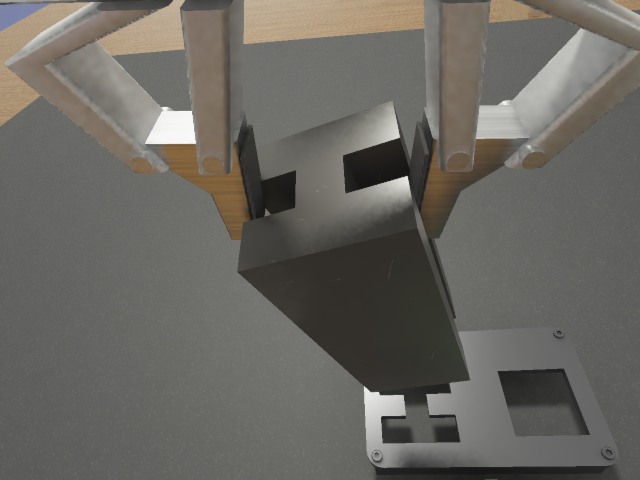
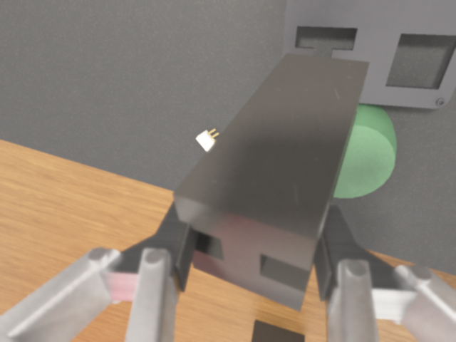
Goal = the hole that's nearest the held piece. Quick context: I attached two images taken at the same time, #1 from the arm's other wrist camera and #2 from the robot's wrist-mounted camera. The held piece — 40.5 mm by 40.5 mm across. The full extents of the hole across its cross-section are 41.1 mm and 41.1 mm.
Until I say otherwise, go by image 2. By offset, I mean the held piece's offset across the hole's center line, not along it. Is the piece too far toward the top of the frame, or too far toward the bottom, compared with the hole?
Too far toward the bottom
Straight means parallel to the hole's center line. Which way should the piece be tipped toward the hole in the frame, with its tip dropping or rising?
dropping
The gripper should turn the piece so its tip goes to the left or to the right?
So the tip goes to the left.
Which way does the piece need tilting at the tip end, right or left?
Left
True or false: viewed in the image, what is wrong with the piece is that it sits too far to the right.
False
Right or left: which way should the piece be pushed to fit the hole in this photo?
It should be pushed to the right.
